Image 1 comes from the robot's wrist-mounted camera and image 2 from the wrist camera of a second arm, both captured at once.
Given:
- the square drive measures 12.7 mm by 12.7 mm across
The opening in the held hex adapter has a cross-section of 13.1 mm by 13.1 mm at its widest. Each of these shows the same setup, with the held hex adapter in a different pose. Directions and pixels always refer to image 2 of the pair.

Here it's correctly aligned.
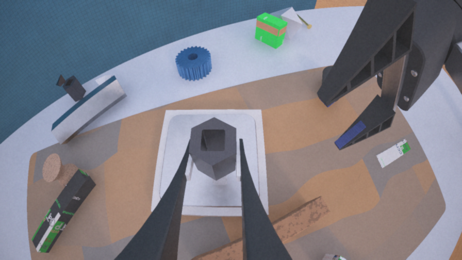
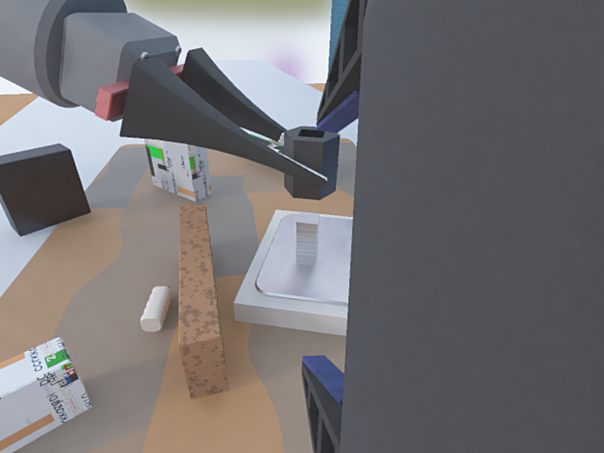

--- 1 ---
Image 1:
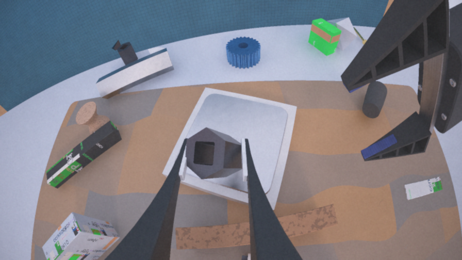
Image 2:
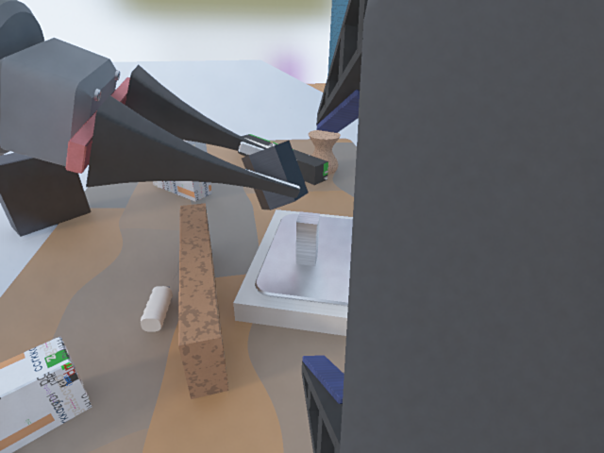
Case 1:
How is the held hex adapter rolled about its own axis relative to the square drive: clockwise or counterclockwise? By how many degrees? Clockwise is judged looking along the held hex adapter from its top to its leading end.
9 deg counterclockwise
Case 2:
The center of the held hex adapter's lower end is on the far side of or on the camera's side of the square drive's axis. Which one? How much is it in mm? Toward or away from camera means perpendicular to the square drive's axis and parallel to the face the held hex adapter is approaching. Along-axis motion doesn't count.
2.7 mm to the far side
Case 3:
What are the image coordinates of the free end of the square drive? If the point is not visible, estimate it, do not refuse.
[308, 217]
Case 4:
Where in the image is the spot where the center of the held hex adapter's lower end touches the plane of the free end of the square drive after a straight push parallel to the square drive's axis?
[285, 215]
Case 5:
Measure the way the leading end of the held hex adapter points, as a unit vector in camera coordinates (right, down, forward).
[0.35, 0.91, 0.23]

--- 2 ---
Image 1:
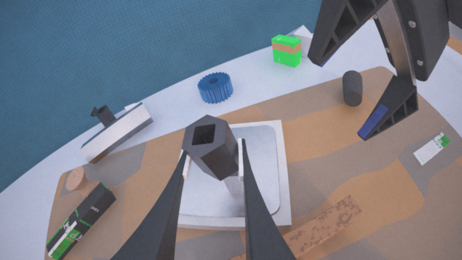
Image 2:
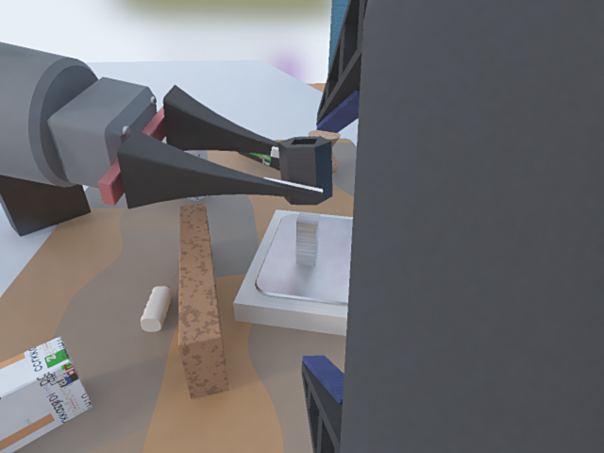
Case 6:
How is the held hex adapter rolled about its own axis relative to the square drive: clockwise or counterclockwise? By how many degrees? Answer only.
0 deg
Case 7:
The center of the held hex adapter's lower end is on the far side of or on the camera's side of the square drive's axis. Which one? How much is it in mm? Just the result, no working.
2.7 mm to the far side
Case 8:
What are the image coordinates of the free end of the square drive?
[308, 217]
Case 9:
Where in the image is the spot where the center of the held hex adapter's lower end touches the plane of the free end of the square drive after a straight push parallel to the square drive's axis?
[306, 215]
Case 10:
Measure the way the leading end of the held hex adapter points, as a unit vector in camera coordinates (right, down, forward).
[0.06, 0.90, 0.44]
